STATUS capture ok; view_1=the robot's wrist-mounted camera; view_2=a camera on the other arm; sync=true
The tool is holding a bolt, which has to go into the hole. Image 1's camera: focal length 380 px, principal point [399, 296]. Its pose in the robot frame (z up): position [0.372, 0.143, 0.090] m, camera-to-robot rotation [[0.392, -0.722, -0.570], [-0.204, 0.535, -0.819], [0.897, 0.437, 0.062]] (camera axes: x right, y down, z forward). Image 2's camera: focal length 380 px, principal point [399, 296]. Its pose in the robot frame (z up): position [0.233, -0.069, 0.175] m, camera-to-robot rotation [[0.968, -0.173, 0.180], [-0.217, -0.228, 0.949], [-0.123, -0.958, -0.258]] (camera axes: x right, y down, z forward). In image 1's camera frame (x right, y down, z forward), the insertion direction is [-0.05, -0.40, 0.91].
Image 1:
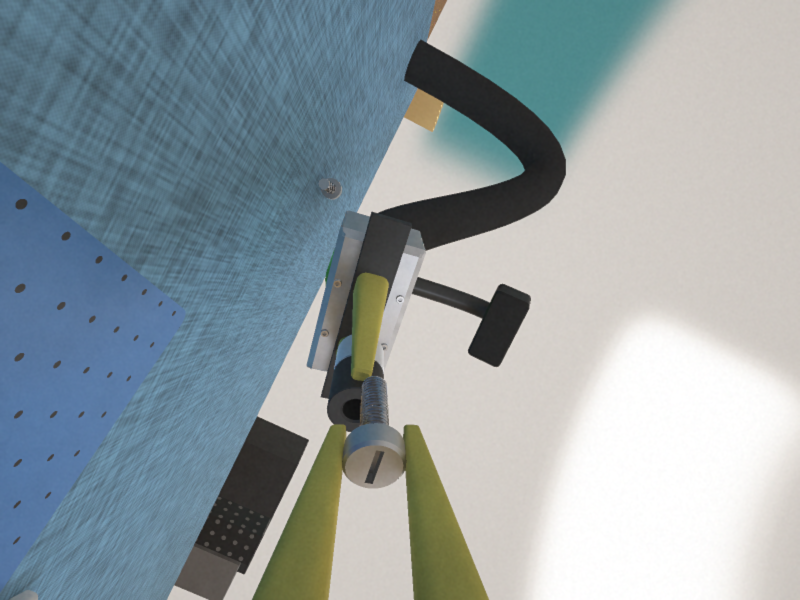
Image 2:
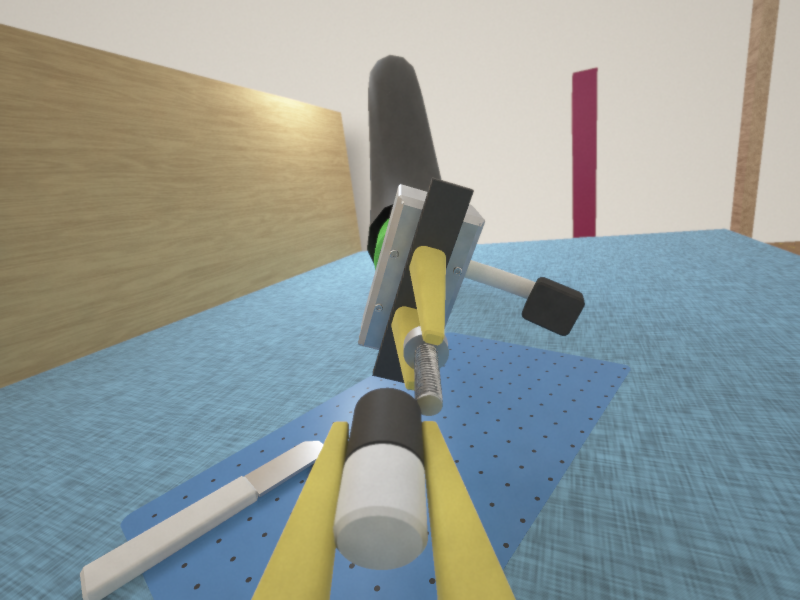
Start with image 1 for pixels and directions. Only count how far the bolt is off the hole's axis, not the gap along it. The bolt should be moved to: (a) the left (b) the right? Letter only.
a
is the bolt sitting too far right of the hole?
yes
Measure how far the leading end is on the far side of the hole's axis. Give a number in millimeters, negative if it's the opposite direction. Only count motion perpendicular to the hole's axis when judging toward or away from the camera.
-13
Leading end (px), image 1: [374, 385]
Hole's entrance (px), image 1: [355, 411]
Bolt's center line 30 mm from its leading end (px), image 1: [374, 443]
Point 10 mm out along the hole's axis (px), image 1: [354, 429]
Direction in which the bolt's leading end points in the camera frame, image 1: [-0.06, -0.39, 0.92]
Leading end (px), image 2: [428, 405]
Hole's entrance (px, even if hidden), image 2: [387, 414]
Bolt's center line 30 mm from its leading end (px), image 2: [426, 355]
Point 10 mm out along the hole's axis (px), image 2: [388, 395]
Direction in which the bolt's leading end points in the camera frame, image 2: [-0.03, 0.42, -0.91]
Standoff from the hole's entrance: 0 mm
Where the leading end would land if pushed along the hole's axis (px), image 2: [428, 406]
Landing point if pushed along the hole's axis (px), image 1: [374, 385]
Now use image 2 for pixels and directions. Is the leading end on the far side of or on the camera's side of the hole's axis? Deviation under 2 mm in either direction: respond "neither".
Camera's side
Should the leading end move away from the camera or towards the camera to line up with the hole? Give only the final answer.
Away
